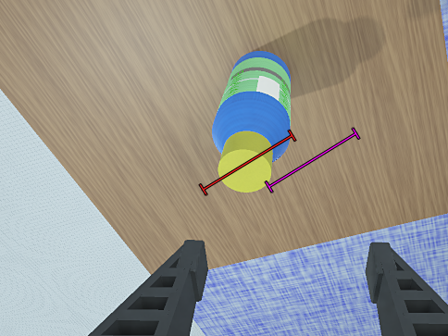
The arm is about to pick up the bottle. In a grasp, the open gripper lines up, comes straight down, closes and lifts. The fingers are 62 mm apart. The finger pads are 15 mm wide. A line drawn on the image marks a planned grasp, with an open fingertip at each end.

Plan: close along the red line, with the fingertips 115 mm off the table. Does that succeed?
Yes.
